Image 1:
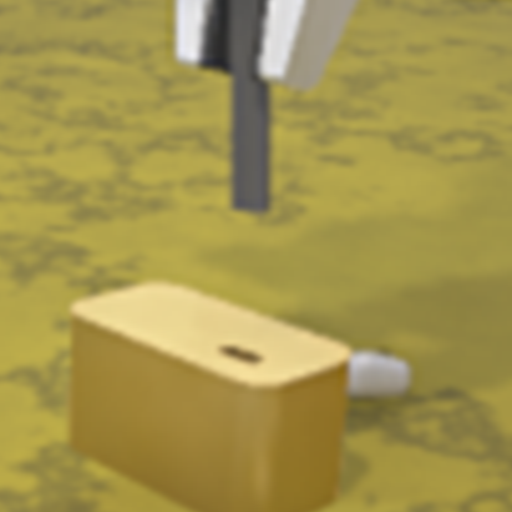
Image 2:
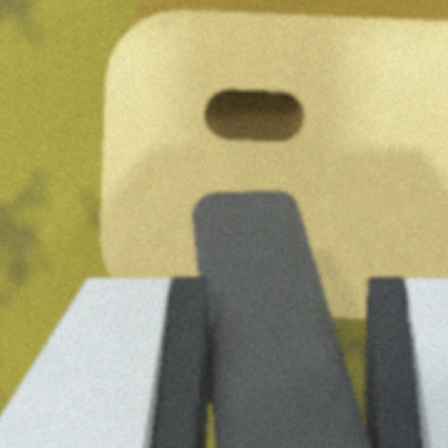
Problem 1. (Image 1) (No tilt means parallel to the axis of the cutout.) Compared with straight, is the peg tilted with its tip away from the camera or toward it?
It's tilted with its tip toward the camera.
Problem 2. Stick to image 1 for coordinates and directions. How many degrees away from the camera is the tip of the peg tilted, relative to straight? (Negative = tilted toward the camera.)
-4°
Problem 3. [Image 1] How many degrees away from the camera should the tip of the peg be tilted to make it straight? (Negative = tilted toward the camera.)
4°
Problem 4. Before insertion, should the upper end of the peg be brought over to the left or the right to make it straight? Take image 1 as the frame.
right
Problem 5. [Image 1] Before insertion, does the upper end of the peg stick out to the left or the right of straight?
left
